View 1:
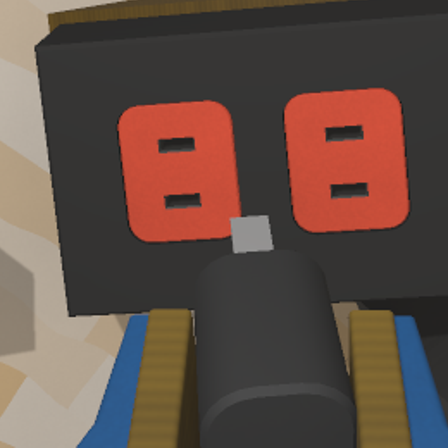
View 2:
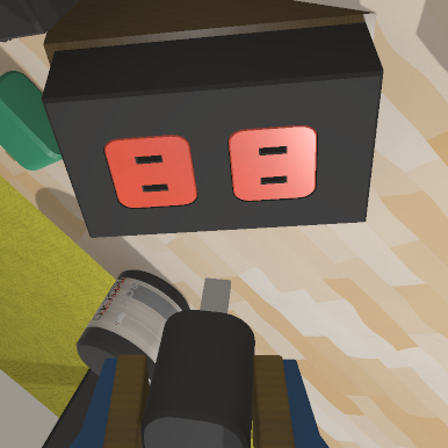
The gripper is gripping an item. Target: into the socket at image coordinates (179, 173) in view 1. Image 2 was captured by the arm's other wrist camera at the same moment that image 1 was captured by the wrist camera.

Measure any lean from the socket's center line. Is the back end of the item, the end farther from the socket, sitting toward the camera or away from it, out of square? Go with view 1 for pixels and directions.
Away from it
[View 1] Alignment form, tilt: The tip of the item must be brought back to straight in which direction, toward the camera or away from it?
The tip must be brought back 12° away from the camera.
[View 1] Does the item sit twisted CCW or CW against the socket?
It sits twisted 4° CW.
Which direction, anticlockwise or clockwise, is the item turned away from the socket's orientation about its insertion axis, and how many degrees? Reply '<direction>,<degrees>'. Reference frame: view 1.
clockwise,4
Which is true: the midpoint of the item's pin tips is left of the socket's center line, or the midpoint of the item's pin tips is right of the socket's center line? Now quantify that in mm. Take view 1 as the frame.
Right, 16 mm
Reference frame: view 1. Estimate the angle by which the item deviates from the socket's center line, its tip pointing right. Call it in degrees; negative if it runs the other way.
-11
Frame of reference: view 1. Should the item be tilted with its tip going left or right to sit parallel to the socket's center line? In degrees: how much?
Right, 11°
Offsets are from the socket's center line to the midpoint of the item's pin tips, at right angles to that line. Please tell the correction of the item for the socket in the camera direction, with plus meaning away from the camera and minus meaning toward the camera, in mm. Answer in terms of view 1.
+7 mm
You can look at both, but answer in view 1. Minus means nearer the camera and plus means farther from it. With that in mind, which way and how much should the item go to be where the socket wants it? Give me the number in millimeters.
+7 mm
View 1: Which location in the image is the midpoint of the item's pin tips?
[249, 249]
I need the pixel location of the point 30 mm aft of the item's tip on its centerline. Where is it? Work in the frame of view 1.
[269, 394]
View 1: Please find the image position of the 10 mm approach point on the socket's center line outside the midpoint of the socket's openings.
[173, 191]
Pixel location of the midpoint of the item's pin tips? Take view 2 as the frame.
[218, 299]
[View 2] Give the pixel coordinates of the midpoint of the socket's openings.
[273, 165]
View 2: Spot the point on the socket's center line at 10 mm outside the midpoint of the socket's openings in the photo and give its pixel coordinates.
[277, 192]
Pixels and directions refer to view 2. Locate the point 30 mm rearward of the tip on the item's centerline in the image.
[203, 406]
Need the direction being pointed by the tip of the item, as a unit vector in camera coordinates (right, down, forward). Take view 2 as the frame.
[0.18, -0.45, 0.87]
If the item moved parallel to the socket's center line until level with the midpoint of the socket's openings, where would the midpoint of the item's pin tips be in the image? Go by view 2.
[214, 174]
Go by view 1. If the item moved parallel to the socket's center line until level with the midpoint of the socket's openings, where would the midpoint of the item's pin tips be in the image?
[259, 159]
